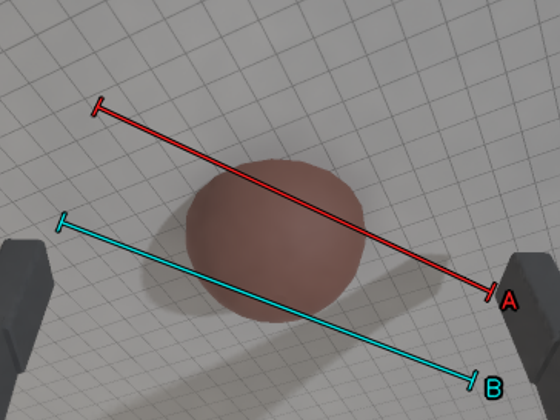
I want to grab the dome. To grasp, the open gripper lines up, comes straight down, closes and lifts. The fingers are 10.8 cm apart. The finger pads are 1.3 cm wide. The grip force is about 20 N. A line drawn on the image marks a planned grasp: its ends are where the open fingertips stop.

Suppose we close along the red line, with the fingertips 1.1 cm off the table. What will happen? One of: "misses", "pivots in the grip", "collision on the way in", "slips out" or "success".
slips out
